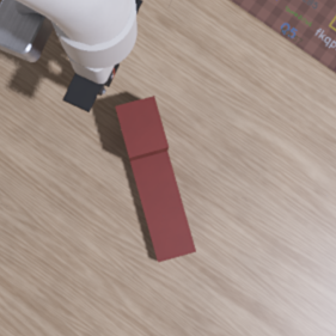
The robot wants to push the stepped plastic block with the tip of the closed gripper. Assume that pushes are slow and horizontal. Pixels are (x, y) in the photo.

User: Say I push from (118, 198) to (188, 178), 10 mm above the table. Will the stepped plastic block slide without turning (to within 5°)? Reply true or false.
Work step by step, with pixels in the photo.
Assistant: In the photo, it goes mostly right.
The center of mass is at (150, 161).
The push's line passes below the center of mass.
Pushing right, below the center of mass, turns it counterclockwise.
Answer: false
